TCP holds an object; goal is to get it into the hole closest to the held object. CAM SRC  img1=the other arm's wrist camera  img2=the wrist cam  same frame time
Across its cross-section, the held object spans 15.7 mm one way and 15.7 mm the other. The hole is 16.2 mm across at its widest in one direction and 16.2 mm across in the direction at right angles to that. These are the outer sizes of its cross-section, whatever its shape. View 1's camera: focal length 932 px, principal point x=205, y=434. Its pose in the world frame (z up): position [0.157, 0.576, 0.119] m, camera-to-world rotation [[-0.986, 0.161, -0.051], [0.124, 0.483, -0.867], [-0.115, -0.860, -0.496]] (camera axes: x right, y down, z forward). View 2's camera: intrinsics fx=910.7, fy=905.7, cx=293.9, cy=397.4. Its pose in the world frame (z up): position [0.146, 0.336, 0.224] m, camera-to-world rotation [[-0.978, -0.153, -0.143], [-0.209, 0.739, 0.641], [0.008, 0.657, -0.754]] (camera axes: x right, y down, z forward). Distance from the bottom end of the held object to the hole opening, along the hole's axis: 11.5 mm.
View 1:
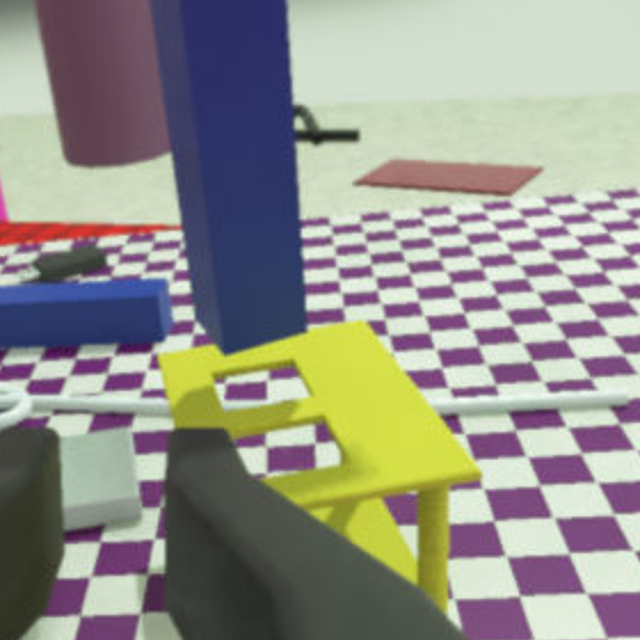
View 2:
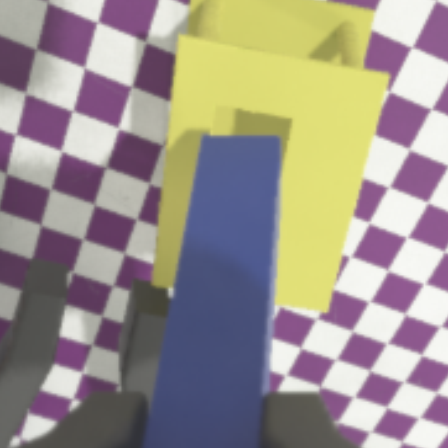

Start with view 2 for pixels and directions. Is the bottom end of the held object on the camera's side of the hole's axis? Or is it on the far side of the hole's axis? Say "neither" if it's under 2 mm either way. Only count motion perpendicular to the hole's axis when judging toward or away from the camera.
neither

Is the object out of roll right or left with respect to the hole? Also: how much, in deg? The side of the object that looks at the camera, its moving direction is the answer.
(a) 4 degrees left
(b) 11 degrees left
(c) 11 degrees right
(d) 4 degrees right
b

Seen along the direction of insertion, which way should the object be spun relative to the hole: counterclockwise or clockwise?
It should be spun clockwise.

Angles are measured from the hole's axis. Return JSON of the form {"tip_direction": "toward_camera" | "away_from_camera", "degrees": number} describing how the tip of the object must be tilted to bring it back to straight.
{"tip_direction": "away_from_camera", "degrees": 5}

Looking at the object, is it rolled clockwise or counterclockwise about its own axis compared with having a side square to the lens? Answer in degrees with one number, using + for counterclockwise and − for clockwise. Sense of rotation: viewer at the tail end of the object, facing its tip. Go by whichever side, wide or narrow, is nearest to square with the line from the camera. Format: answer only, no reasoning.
8

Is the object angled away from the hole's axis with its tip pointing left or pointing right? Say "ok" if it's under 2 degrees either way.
ok

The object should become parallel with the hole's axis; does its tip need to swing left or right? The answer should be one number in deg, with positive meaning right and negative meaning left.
-1
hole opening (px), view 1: x=260, y=383
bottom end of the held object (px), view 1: x=249, y=325
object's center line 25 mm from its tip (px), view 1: x=235, y=191
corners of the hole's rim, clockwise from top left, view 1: x=210, y=371, x=293, y=358, x=313, y=395, x=224, y=410
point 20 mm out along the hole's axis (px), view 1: x=250, y=281
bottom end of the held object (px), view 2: x=242, y=169
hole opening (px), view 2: x=248, y=147
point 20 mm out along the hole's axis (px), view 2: x=244, y=192
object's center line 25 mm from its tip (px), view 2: x=234, y=242
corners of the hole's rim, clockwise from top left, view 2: x=215, y=105, x=292, y=119, x=278, y=187, x=205, y=175
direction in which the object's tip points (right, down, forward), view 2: [0.03, -0.72, 0.69]
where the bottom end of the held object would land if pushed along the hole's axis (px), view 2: x=244, y=144
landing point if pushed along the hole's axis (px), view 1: x=255, y=382

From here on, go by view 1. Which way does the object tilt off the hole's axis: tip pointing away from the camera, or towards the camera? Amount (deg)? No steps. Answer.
5 degrees away

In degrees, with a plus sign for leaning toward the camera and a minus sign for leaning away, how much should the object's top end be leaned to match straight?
-5°
